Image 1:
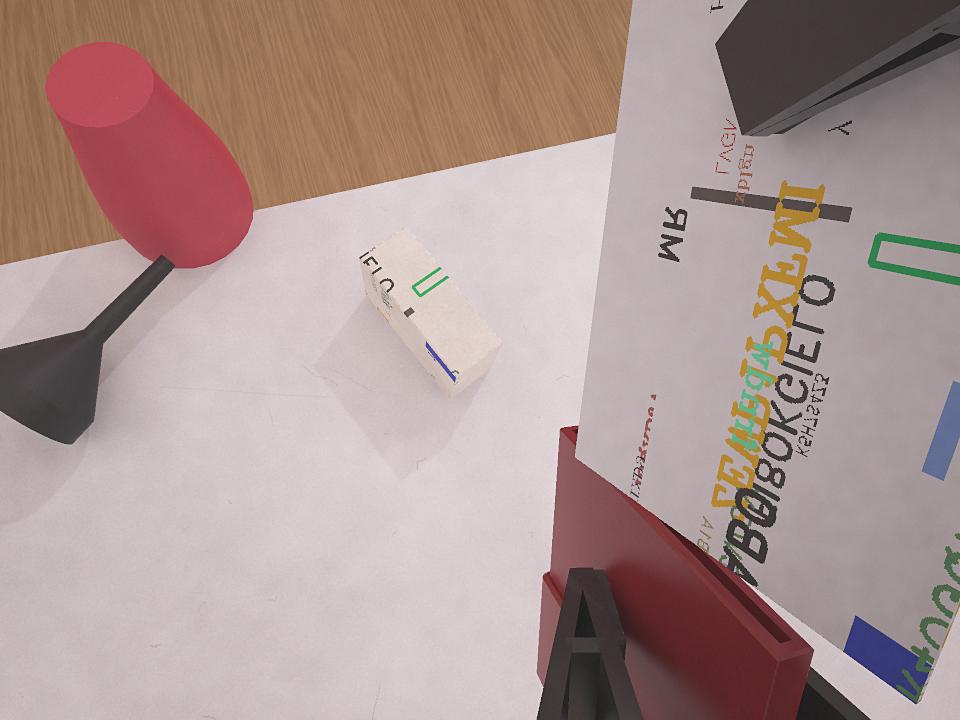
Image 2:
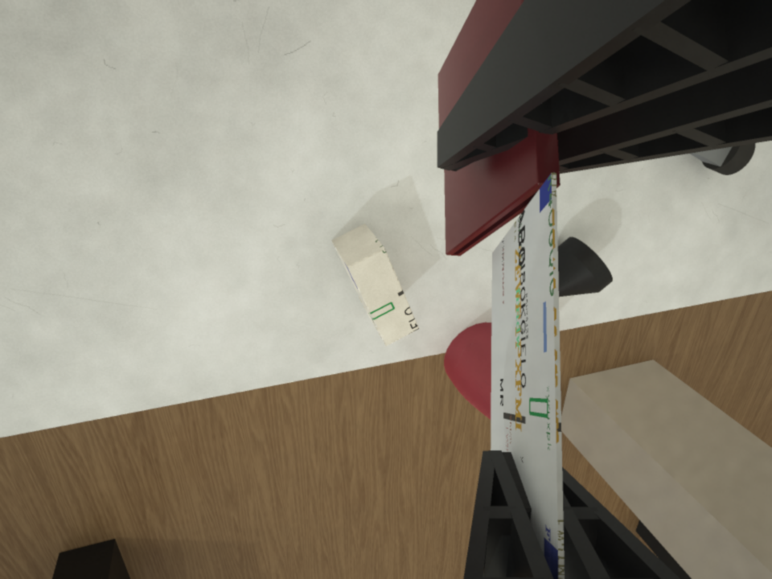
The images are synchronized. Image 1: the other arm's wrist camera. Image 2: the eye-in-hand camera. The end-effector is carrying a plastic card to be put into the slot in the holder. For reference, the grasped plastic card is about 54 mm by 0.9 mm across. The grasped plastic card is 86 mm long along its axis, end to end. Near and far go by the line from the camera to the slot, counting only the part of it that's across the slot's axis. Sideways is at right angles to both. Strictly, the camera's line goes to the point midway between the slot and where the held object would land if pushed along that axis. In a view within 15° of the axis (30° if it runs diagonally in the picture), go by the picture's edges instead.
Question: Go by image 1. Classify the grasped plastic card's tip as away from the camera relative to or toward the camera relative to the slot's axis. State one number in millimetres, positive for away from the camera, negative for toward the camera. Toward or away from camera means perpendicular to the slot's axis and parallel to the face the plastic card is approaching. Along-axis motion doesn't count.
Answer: -10
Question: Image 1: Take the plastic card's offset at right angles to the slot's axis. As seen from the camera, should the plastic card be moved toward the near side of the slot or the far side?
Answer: far
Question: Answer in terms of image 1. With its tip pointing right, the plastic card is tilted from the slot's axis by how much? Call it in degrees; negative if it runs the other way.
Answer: -2
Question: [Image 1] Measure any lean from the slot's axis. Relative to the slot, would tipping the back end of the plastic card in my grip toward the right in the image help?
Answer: No
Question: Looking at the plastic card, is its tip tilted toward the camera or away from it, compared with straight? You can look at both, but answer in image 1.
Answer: toward
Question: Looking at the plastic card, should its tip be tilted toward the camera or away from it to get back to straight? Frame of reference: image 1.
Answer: away
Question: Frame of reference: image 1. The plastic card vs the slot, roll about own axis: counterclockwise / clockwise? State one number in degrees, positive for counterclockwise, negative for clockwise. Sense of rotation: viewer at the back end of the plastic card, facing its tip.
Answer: 13
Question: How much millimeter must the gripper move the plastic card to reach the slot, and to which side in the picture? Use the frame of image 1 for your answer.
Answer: 7 mm to the left
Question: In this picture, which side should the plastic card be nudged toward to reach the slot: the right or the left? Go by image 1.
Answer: It should be nudged toward the left.
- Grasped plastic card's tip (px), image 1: (702, 548)
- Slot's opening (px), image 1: (654, 508)
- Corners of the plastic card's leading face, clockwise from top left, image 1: (579, 461), (584, 460), (905, 691), (901, 695)
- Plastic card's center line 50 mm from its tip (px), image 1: (789, 157)
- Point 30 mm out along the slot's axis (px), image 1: (679, 322)
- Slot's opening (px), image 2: (490, 228)
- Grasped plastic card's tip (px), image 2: (516, 221)
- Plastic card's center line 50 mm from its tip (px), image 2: (517, 441)
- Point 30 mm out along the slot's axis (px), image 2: (495, 343)
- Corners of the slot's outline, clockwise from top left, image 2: (453, 253), (539, 189), (547, 190), (458, 254)
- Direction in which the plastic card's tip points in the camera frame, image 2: [0.05, -0.98, 0.20]
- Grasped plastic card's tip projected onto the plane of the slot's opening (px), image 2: (516, 212)
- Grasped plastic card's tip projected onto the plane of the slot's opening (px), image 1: (700, 562)
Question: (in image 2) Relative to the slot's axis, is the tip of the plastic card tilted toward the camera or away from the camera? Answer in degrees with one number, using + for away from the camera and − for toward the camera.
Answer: 1
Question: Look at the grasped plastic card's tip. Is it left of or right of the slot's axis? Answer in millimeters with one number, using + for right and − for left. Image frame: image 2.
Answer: 6
